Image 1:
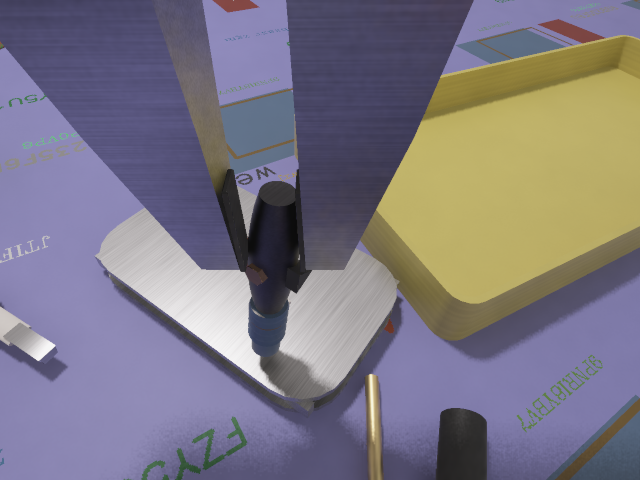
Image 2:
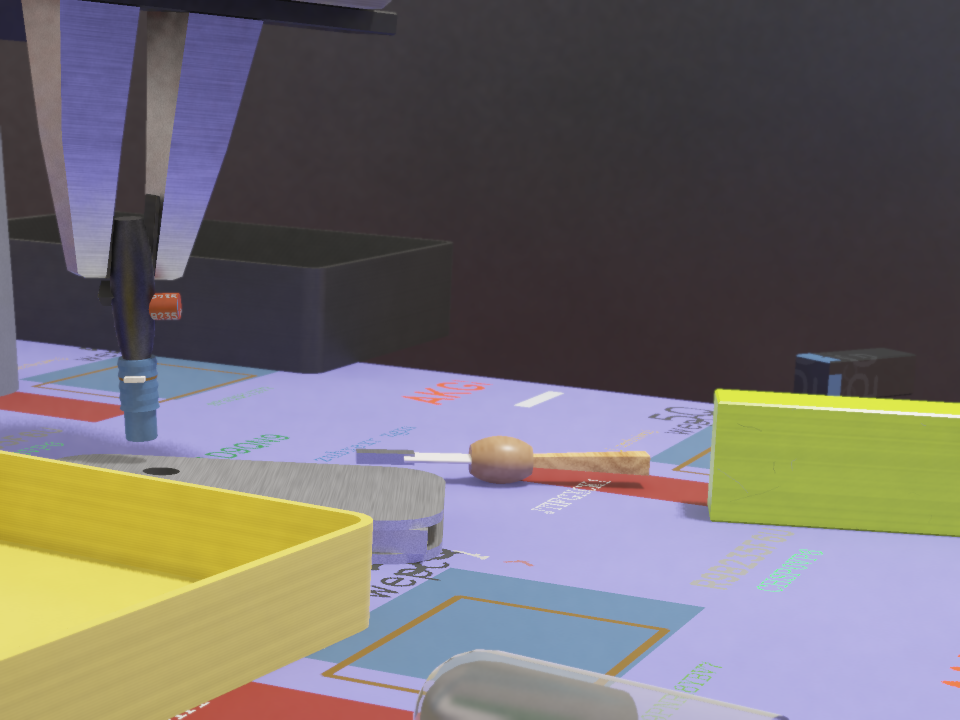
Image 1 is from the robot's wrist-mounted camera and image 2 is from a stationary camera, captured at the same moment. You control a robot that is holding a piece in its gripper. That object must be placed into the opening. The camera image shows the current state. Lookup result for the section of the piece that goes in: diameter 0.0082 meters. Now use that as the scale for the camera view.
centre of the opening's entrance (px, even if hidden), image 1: (271, 318)
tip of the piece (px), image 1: (265, 344)
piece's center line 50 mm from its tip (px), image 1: (276, 220)
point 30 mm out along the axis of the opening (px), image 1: (266, 257)
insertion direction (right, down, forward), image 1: [-0.05, 0.68, 0.73]
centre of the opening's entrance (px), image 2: (161, 471)
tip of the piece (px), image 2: (141, 438)
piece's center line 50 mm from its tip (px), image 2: (130, 246)
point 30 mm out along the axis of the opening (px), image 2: (164, 354)
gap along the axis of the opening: 6.1 mm
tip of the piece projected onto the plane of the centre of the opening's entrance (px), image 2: (141, 461)
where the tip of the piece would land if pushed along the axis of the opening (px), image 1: (266, 354)
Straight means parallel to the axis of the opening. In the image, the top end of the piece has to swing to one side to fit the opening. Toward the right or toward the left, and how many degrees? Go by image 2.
Toward the right, 4.5°
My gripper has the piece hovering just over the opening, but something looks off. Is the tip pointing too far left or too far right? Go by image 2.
Too far right.
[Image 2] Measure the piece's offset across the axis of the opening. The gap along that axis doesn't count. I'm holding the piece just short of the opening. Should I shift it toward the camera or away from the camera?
I should shift it toward the camera.
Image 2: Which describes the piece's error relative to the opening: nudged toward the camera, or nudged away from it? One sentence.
It's nudged away from the camera.
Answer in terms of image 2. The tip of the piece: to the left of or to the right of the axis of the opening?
left
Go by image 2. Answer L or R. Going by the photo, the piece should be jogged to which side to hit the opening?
R
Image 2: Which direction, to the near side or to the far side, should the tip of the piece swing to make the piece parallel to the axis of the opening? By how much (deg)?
near side, 2.7°
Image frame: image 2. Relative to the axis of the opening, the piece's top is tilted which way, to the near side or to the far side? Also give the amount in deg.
near side, 2.7°
